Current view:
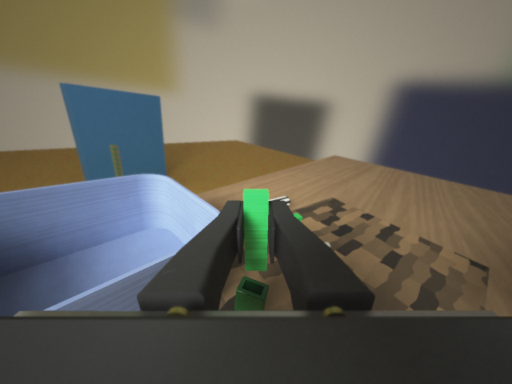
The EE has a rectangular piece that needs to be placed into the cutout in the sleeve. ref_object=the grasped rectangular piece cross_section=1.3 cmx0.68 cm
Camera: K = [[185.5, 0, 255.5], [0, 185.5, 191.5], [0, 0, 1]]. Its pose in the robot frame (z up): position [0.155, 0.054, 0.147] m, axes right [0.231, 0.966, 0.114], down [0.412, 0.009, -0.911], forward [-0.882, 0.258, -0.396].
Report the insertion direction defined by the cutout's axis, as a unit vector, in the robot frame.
[0.00, 0.00, -1.00]
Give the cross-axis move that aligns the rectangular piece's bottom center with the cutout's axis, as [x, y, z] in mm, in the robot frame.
[-2.2, 1.0, 0.0]
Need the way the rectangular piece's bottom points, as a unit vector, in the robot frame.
[0.08, 0.10, -0.99]
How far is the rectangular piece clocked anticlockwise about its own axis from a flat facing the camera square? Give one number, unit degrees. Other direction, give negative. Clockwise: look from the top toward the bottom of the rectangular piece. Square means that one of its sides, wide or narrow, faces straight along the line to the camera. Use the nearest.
0.0
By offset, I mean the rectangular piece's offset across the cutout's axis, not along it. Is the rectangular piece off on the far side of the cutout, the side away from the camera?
No
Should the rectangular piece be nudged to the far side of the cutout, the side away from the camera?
Yes
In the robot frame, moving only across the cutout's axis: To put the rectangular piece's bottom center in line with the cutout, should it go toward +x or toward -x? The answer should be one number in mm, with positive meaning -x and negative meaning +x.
2.2
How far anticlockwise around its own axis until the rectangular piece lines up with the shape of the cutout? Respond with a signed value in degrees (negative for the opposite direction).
-19.3
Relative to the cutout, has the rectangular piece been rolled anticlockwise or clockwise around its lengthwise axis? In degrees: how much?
19.3 deg anticlockwise
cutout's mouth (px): (253, 287)
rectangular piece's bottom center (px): (255, 266)
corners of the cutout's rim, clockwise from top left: (245, 279), (264, 286), (260, 295), (241, 288)
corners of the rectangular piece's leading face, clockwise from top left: (245, 262), (266, 262), (266, 270), (245, 270)
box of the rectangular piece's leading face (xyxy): [245, 262, 266, 270]
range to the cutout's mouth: 14.2 cm
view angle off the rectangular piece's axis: 47.5 deg
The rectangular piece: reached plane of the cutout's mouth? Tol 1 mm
no
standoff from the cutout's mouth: 21.1 mm
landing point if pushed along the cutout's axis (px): (252, 290)
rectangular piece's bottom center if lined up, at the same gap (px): (256, 263)
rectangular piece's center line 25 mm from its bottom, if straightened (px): (261, 233)
